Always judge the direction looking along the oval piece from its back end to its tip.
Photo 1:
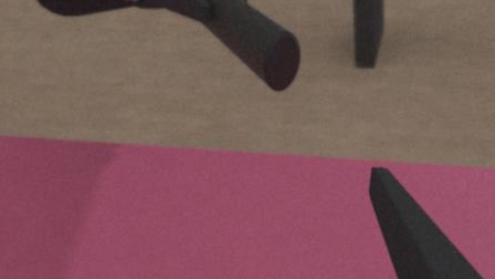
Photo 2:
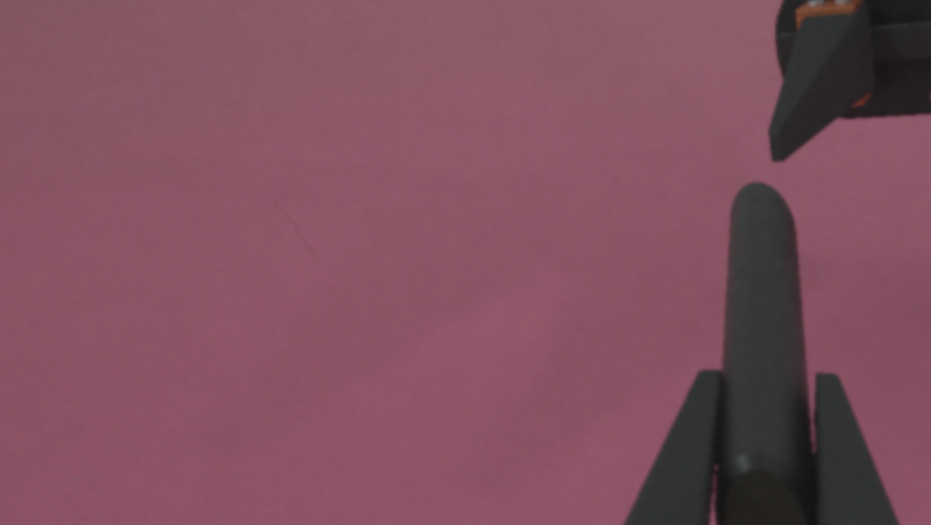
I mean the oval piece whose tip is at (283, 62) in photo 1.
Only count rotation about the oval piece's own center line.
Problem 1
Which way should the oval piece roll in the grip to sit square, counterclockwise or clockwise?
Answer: Clockwise
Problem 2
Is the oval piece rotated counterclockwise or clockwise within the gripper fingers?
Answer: Counterclockwise
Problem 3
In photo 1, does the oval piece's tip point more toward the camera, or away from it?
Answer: Toward
